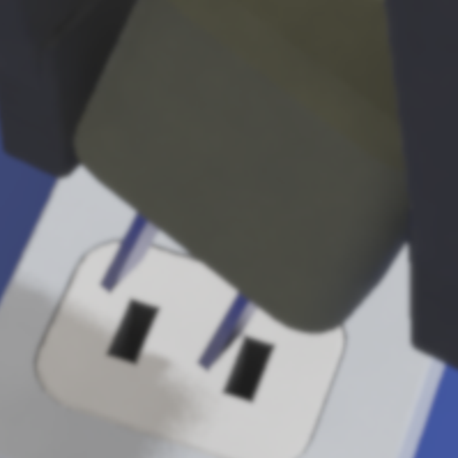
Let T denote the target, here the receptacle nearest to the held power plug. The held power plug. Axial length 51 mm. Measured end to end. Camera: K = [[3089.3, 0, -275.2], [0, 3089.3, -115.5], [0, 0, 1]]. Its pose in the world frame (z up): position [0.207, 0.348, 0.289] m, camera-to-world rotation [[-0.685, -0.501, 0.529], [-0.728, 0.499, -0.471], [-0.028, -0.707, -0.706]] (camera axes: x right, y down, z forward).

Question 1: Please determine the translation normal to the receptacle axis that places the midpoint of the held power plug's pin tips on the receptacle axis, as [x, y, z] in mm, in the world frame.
[-1.2, -3.1, 0.0]
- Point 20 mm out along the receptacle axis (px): (206, 230)
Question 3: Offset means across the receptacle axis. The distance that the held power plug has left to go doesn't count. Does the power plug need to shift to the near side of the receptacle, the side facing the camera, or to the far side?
far
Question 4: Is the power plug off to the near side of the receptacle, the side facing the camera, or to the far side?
near
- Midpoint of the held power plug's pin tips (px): (168, 312)
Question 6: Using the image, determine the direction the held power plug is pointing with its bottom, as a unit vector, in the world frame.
[0.21, 0.10, -0.97]
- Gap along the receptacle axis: 8.2 mm
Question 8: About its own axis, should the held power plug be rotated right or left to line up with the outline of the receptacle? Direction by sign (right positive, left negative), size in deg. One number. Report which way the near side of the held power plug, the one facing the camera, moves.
16
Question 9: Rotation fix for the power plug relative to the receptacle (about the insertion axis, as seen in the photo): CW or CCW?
CCW
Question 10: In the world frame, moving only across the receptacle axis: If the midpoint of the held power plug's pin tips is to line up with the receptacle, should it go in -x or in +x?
-x
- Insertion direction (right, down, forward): [0.03, 0.71, 0.71]
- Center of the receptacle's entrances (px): (190, 349)
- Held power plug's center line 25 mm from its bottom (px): (244, 176)
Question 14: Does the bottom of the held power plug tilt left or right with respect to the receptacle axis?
Left
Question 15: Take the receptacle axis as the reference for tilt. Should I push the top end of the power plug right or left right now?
Left
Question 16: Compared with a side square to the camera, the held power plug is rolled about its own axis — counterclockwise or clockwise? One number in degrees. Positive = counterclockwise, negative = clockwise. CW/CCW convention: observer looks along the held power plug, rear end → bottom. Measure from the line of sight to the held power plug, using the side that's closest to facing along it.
-11
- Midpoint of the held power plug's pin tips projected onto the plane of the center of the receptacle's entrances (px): (162, 359)
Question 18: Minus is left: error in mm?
-2.7 mm
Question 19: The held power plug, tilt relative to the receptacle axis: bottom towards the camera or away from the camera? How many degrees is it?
2 degrees away
